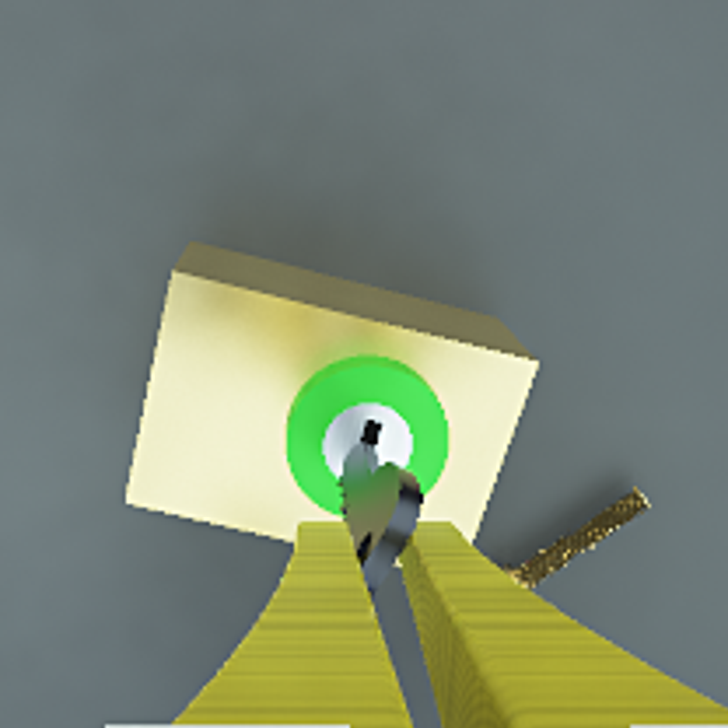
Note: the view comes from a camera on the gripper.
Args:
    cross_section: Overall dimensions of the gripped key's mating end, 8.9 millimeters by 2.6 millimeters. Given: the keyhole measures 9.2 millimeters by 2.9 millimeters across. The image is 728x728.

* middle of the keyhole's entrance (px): [367, 445]
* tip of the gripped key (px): [352, 459]
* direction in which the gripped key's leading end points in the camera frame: [0.01, -0.40, 0.92]
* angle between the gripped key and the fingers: 1.7 degrees
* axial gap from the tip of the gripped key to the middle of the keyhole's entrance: 1 mm
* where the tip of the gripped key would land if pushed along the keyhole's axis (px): [352, 457]
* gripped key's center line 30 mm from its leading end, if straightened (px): [367, 535]
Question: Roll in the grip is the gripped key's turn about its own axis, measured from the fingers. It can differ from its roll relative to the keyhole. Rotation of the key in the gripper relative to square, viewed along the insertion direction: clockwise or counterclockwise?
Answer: Clockwise
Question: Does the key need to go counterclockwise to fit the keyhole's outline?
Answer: Yes
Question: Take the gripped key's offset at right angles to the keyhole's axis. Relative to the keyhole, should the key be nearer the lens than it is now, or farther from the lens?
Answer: Nearer
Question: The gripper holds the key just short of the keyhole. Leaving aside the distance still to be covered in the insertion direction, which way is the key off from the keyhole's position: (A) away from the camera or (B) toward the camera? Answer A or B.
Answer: A
